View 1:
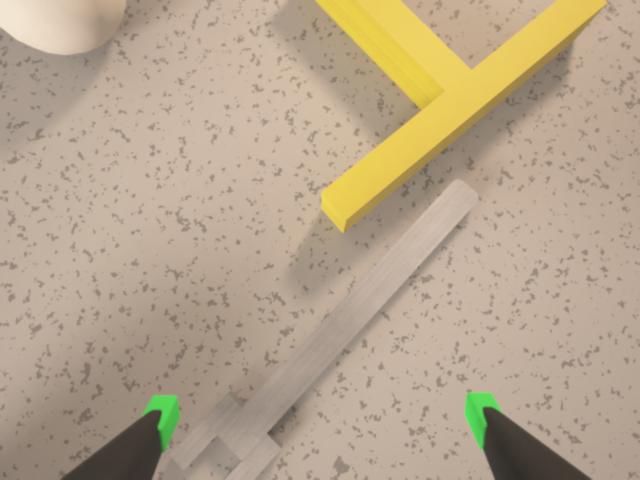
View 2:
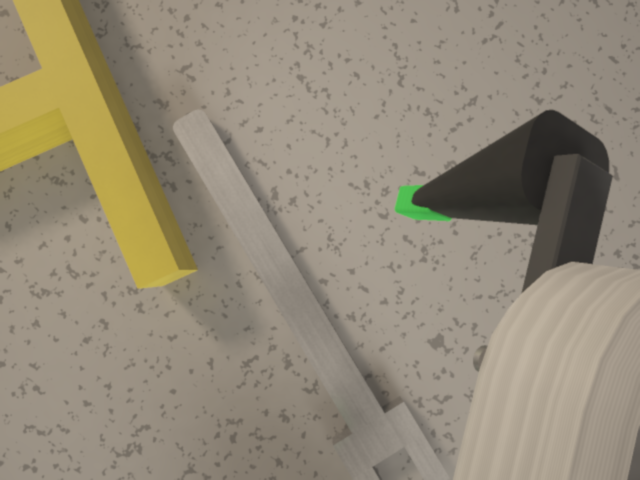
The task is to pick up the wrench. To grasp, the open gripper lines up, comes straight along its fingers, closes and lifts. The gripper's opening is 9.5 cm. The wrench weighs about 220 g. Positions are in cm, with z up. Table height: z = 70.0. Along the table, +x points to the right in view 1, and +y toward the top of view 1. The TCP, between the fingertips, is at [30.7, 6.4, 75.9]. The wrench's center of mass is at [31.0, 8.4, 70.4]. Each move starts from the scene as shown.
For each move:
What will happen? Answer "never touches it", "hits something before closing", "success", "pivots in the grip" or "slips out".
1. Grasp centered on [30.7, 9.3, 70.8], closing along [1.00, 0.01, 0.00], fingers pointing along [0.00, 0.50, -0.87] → slips out
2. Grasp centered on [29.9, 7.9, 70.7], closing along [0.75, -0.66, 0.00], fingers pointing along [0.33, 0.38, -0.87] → success
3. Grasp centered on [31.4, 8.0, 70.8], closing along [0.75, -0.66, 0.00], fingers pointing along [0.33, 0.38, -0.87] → success
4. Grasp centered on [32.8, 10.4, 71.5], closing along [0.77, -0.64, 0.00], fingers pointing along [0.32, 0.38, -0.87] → never touches it
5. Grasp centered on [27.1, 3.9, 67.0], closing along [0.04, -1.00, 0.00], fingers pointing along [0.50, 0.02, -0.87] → hits something before closing
